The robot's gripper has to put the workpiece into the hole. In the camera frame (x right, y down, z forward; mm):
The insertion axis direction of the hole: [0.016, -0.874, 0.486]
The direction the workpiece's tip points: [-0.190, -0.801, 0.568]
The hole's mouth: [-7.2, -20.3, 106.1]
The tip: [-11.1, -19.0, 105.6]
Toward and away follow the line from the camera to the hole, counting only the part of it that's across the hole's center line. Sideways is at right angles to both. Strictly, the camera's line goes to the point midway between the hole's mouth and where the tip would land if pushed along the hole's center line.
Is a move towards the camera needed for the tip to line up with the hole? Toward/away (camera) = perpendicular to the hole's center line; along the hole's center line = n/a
Yes
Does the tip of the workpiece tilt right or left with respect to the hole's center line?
Left
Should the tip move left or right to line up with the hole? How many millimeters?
4 mm right
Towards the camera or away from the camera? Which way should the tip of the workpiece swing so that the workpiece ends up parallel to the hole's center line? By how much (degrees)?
8° towards
